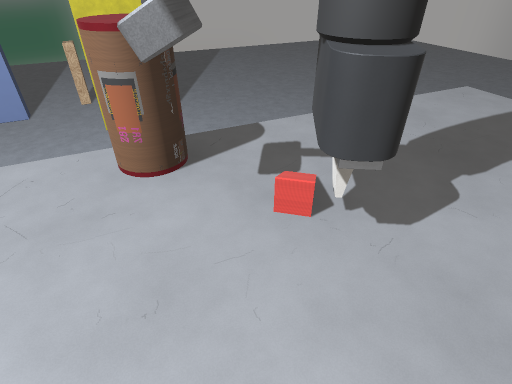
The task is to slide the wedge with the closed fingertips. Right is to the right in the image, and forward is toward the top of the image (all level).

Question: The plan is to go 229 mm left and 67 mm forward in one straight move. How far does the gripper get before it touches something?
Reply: About 13 mm
